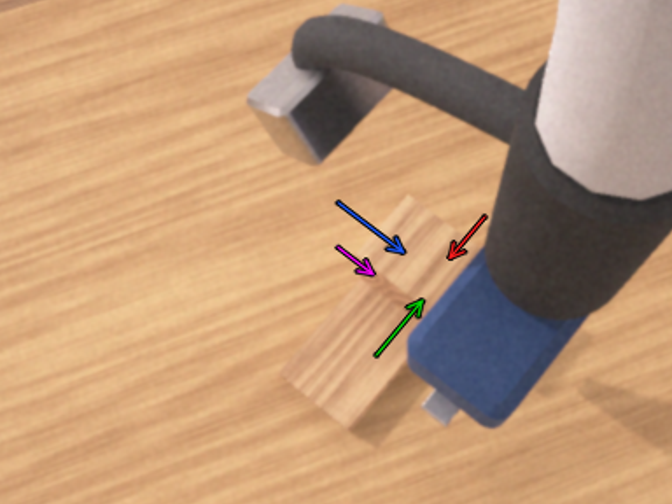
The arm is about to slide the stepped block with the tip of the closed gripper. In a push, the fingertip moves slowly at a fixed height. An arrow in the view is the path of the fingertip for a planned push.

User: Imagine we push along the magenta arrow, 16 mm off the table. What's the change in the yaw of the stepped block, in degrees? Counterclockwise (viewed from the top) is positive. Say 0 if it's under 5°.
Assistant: 0
